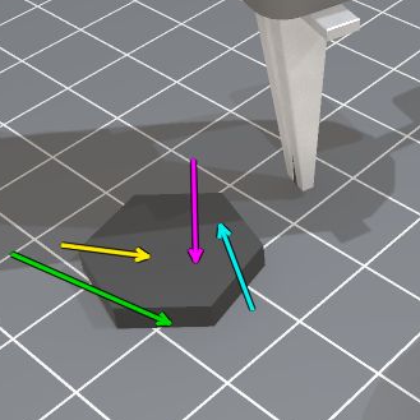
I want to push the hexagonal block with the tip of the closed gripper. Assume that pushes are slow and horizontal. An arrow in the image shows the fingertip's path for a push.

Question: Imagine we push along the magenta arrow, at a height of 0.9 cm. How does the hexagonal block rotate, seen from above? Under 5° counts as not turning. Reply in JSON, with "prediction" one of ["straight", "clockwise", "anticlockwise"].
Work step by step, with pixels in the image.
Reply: The push goes from [193, 160] to [195, 260].
In the image, it goes mostly down.
The center of mass is at [172, 257].
The push's line passes right of the center of mass.
Pushing down, right of the center of mass, turns it clockwise.
Answer: {"prediction": "clockwise"}
